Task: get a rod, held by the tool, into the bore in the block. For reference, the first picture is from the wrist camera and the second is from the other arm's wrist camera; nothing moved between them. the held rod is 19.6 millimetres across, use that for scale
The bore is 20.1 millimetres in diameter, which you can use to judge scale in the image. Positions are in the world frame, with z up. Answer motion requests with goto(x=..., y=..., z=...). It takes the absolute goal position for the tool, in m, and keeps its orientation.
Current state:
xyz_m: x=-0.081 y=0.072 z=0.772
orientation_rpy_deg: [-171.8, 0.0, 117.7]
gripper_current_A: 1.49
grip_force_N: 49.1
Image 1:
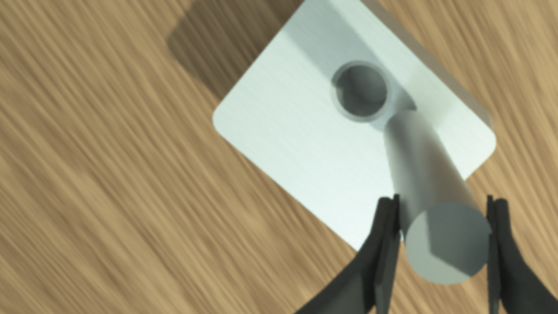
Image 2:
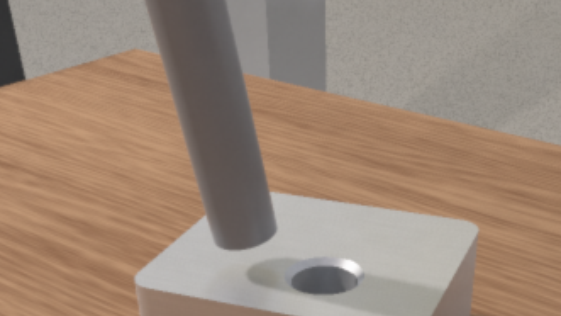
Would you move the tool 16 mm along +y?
goto(x=-0.081, y=0.088, z=0.772)
